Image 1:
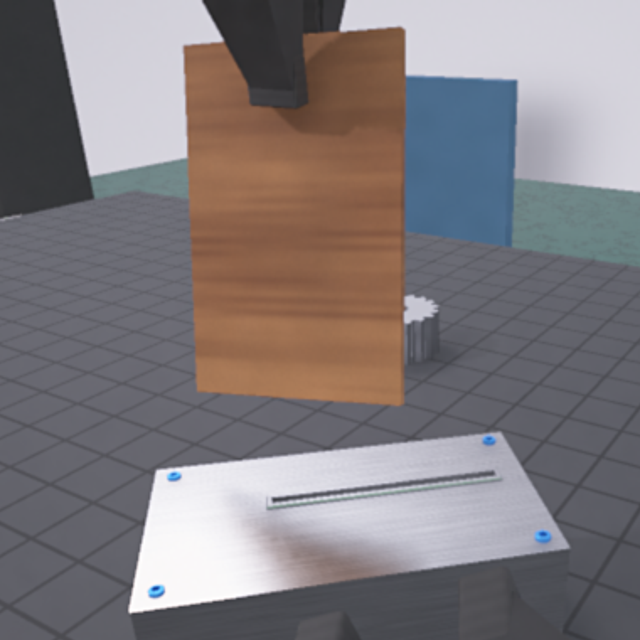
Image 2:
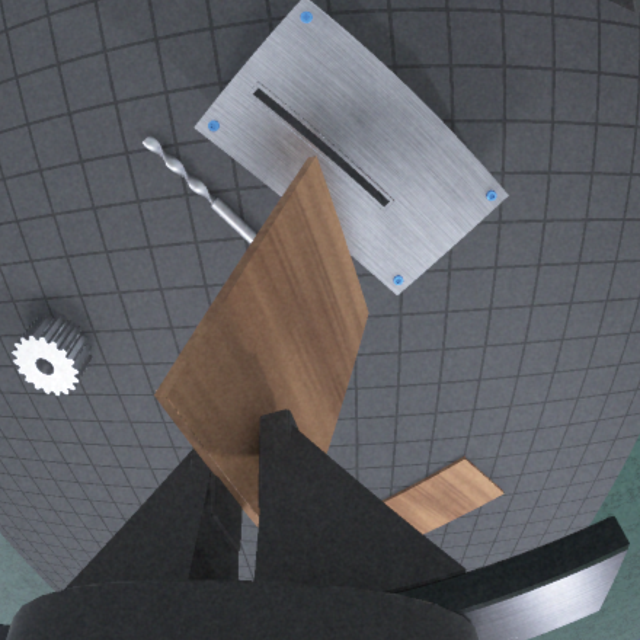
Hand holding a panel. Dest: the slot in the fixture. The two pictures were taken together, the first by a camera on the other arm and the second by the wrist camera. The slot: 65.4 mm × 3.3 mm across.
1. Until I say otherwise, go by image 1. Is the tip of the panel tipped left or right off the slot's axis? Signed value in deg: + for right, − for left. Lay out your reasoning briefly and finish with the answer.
Tip at (296, 397)
50 mm back along its center line: (293, 220)
If it were straight, that would be at (280, 225)
The difference has a component of 11.0 px right
At about 3.79 px/mm, that's 11.0 / 3.79 = 2.9 mm
Its back end leans asin(2.9 / 50) = 3° that way, so its tip points left
=> -3
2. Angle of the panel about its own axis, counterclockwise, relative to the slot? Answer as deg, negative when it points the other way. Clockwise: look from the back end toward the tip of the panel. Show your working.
Across its tip, its midline runs from (199, 391) to (402, 405)
Matched to the slot, that would run from (178, 400) to (407, 395)
So it's rolled about 31° clockwise
=> -31
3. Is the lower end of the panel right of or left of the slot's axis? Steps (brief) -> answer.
Tip at (296, 397), slot at (386, 486)
Gap along the axis ≈ 23.1 mm
Pushed straight in, it lands at (303, 466)
Its miss has a component of 81.7 px left
Scale that way ≈ 3.42 px/mm
Offset = 81.7 / 3.42 = 23.9 mm
=> left
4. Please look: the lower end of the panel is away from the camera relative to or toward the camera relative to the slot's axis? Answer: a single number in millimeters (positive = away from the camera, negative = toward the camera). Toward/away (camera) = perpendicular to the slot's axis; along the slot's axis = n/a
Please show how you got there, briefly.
Image 1: tip at (296, 397), slot at (386, 486)
Image 2: tip at (342, 241), slot at (324, 148)
Let g be the gap along the axis, d the offset away from image 1's camera, and s the offset to the right in image 1
s ≈ -23.9 mm
In image 1 it looks 26.6 mm out along the axis: 0.84 g + 0.54 d + 0.03 s = 26.6
In image 2 it looks 4.4 mm across the axis (right is positive): -0.76 d - 0.65 s = 4.4
Solving: g = 23.1 mm, d = 14.7 mm
=> 14.7
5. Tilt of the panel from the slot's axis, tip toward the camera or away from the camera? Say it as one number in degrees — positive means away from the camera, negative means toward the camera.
-17
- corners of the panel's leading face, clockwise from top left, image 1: (196, 391), (202, 390), (404, 404), (400, 406)
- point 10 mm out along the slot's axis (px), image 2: (324, 154)
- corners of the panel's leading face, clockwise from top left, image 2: (308, 157), (316, 155), (368, 312), (361, 313)
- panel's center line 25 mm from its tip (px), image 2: (324, 285)
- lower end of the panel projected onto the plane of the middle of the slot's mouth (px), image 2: (339, 216)
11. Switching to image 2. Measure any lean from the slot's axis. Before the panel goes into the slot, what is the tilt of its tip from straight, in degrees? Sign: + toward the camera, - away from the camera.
+8°
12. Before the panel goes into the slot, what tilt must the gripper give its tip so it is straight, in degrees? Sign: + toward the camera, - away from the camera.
-8°
